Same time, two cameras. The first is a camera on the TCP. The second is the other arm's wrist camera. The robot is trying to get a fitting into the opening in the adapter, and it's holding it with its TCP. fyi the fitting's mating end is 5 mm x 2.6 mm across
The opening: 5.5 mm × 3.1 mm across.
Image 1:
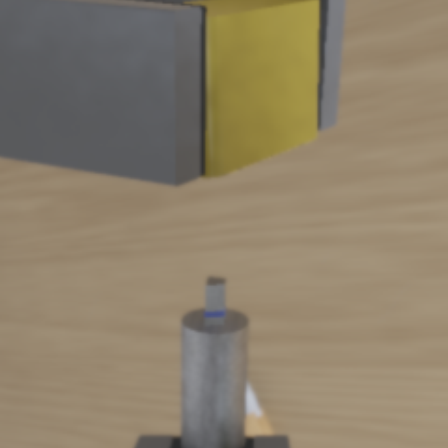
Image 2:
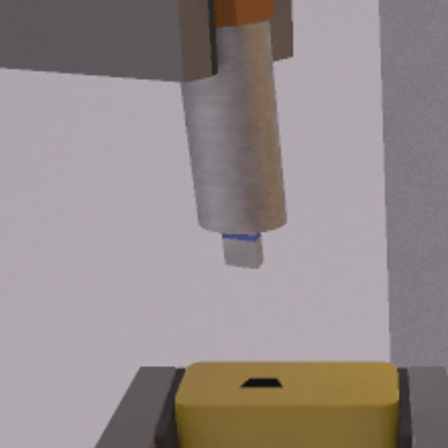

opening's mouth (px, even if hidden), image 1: [210, 156]
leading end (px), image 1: [216, 281]
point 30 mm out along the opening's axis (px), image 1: [217, 372]
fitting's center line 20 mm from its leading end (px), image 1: [213, 416]
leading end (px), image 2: [247, 263]
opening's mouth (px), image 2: [262, 382]
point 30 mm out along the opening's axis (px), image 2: [251, 154]
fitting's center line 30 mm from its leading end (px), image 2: [219, 13]
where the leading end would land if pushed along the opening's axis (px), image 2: [253, 379]
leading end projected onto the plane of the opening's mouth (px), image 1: [212, 159]
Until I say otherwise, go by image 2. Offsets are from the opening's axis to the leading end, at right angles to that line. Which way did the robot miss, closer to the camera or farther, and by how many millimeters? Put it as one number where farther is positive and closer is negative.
+1.3 mm
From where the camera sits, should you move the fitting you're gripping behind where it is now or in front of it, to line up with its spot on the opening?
In front
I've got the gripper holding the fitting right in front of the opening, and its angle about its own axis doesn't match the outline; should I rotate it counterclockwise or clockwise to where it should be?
Rotate it 28.1° counterclockwise.
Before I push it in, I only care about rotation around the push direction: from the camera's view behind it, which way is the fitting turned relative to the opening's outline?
Clockwise
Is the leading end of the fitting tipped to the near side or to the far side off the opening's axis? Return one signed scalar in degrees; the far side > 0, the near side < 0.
1.2
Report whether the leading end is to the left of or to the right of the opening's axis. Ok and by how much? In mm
left, 1.2 mm
